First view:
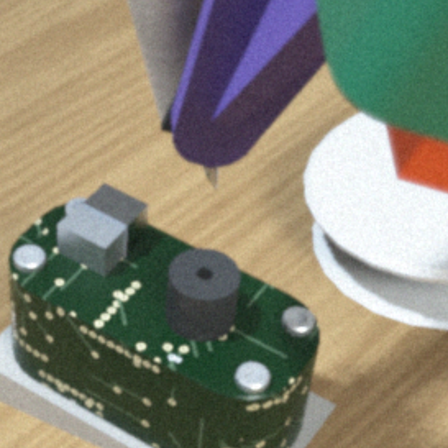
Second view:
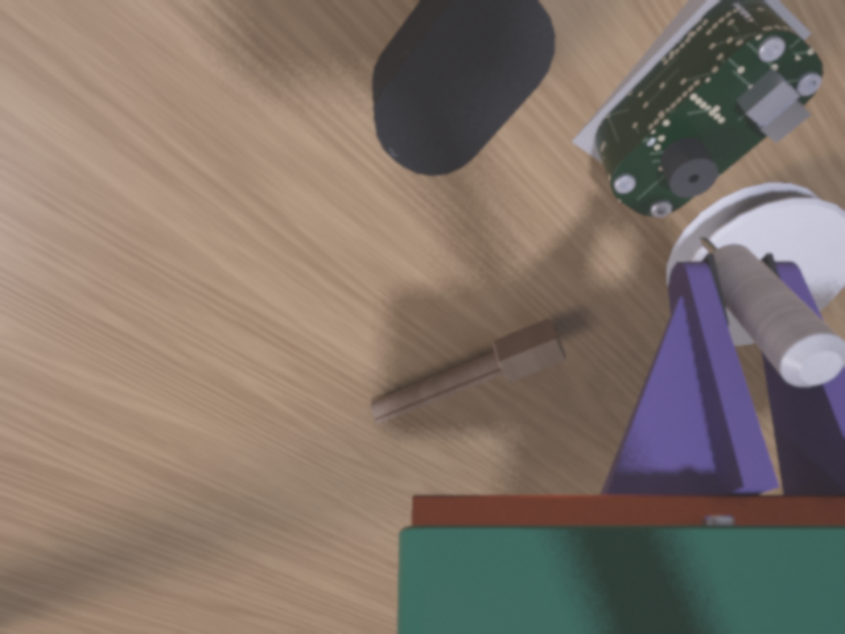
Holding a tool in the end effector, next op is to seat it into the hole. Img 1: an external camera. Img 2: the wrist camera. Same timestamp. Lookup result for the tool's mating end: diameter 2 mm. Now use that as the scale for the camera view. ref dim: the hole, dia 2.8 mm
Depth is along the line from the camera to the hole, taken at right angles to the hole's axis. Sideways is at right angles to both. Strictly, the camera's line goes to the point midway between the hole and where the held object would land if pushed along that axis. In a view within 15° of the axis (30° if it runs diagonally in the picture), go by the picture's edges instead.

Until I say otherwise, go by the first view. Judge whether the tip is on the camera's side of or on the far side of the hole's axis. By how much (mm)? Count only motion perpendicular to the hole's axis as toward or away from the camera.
6 mm to the camera's side
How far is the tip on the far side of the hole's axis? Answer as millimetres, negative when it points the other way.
-6
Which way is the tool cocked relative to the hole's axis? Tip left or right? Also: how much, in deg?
15° right
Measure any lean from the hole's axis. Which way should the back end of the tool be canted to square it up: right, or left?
It should be canted right.
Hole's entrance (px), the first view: [204, 273]
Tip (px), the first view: [215, 188]
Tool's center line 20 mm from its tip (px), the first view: [189, 82]
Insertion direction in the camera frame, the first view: [-0.04, 0.68, 0.73]
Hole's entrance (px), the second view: [693, 178]
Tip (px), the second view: [700, 237]
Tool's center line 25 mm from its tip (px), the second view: [748, 289]
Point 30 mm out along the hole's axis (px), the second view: [732, 255]
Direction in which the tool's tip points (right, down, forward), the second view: [0.00, -0.52, 0.85]
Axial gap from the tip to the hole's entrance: 24 mm
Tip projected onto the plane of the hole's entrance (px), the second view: [672, 177]
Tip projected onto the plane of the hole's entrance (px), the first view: [203, 298]
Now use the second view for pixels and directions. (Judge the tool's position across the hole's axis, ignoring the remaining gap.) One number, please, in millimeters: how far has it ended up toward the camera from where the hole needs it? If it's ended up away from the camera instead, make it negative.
+4 mm
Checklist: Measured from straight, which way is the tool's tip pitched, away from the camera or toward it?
The tip is pitched 12° away from the camera.
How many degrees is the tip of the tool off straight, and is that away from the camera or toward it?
12°, away from the camera
